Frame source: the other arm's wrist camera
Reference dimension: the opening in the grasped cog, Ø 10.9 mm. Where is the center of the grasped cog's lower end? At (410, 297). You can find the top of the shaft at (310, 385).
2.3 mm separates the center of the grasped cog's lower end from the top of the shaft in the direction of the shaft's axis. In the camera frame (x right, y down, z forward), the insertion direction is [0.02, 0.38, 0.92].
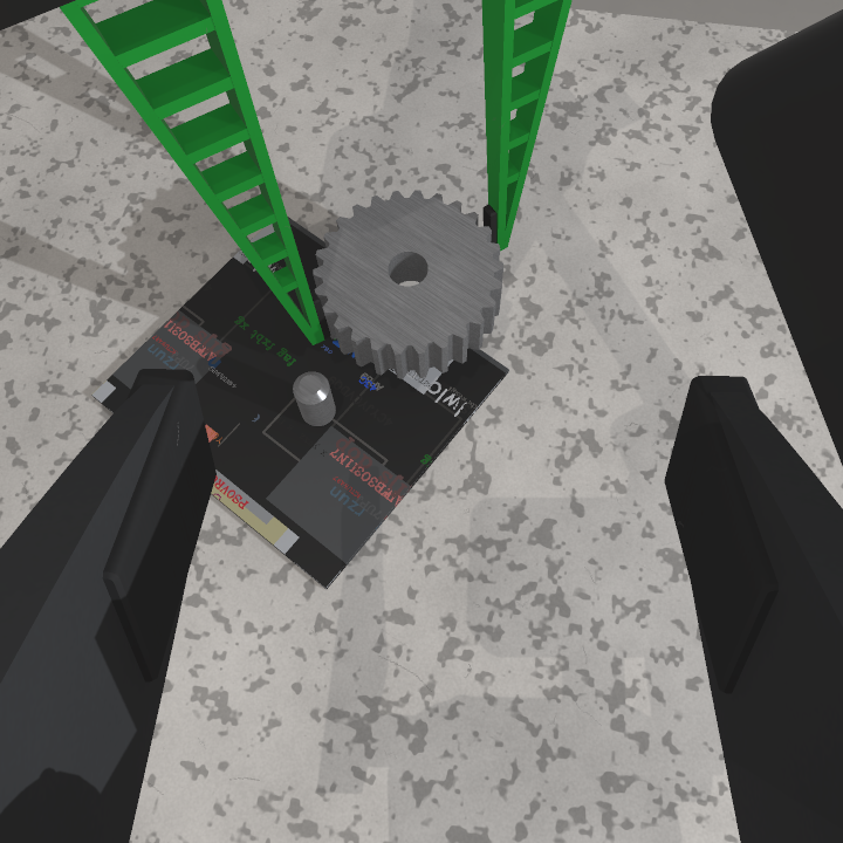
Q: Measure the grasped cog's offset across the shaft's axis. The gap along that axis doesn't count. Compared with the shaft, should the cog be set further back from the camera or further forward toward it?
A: Further forward
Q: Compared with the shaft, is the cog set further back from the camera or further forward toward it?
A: Further back
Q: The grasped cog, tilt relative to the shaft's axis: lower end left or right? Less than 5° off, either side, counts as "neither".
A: neither
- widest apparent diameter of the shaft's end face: 23 px
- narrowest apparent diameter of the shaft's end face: 20 px
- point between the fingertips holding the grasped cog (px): (409, 290)
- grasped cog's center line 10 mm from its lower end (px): (408, 278)
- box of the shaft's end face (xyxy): [299, 374, 321, 395]
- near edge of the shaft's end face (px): (311, 395)
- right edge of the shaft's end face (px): (321, 383)
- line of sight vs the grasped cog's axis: 30.3°
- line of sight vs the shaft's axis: 26.2°
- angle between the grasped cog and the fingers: 7.1°
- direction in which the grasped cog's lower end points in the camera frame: [0.03, 0.37, 0.93]
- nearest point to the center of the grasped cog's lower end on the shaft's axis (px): (309, 381)
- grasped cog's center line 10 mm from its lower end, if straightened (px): (409, 278)
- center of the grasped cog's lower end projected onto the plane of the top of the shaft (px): (410, 301)
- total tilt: 1.0°
